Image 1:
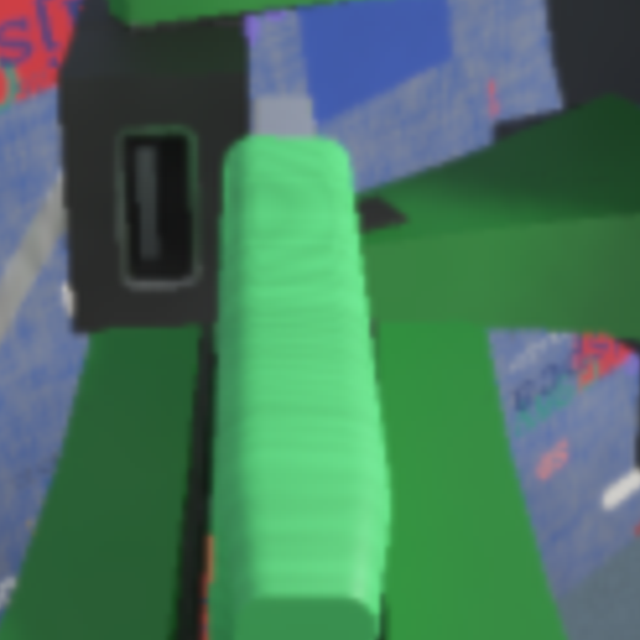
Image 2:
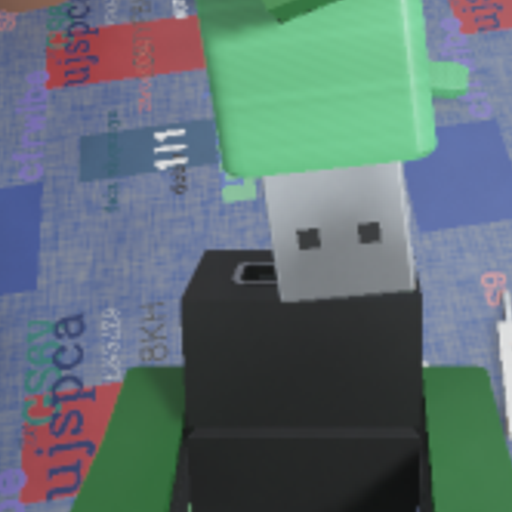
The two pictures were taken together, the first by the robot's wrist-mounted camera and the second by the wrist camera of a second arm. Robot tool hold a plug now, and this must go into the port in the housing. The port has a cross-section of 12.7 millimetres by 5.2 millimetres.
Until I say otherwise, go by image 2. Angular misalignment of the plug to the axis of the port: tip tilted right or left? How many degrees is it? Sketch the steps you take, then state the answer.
Tip at (349, 288)
20 mm back along its center line: (319, 66)
If it were straight, that would be at (349, 65)
The difference has a component of 29.5 px left
At about 11.88 px/mm, that's 29.5 / 11.88 = 2.5 mm
Its tail end leans asin(2.5 / 20) = 7° that way, so its tip points right
=> right, 7 degrees

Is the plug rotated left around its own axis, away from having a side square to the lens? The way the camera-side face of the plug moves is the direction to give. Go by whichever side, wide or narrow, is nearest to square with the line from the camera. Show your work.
Across its tip, its midline runs from (283, 295) to (415, 282)
Square to the camera, that would run from (282, 297) to (415, 280)
So it's rolled about 7° left
=> yes

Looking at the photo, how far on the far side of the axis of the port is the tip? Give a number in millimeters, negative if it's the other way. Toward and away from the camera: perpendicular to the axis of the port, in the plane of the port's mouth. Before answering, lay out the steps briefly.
Image 2: tip at (349, 288), port at (305, 273)
Image 1: tip at (278, 162), port at (158, 208)
Let g be the gap along the axis, d the offset away from image 2's camera, and s the offset to the right in image 2
s ≈ 4.1 mm
In image 2 it looks -1.5 mm out along the axis: 0.94 g + 0.33 d - 0.01 s = -1.5
In image 1 it looks 8.9 mm across the axis (right is positive): -0.98 d - 0.18 s = 8.9
Solving: g = 1.9 mm, d = -9.8 mm
=> -9.8

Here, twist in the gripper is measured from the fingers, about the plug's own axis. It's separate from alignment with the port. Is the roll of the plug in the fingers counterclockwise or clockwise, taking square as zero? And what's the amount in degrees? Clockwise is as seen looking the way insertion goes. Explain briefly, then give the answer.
Across its tip, its midline runs from (283, 295) to (415, 282)
Square in the fingers, that would run from (282, 297) to (415, 280)
So it's rolled about 6° clockwise
=> clockwise, 6 degrees
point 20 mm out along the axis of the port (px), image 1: (143, 327)
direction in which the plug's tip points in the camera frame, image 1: [-0.05, -0.42, 0.90]
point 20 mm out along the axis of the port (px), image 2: (302, 73)
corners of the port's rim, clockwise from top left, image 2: (244, 264), (368, 264), (369, 282), (238, 282)
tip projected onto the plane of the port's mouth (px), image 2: (349, 308)
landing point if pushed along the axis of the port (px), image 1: (277, 153)

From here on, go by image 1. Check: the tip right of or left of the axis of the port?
right

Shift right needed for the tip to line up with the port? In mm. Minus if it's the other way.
-9.4

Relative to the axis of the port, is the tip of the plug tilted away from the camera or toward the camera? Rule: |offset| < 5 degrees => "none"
toward

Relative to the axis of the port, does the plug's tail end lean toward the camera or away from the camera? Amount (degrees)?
away, 7 degrees
